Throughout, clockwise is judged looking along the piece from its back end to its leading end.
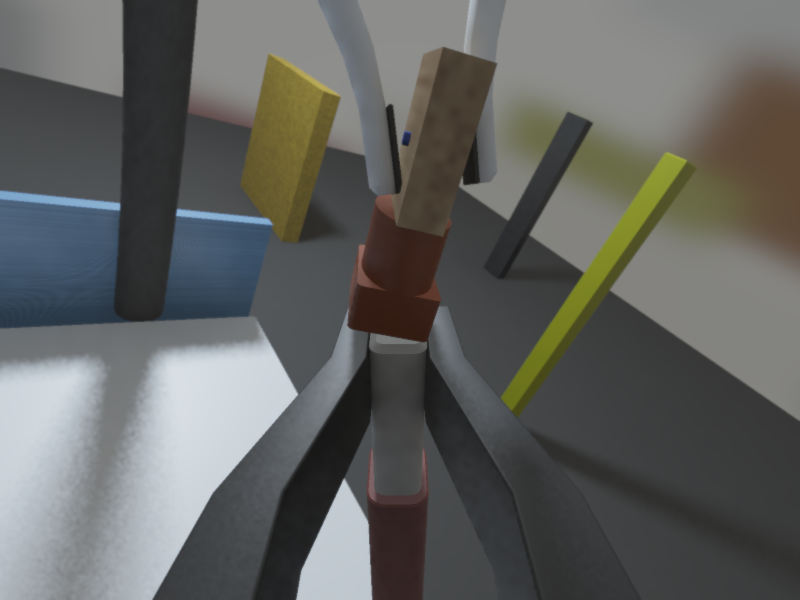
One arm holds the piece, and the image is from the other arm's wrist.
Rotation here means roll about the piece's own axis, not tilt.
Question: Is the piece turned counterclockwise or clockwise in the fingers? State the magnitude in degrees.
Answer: 12 degrees clockwise
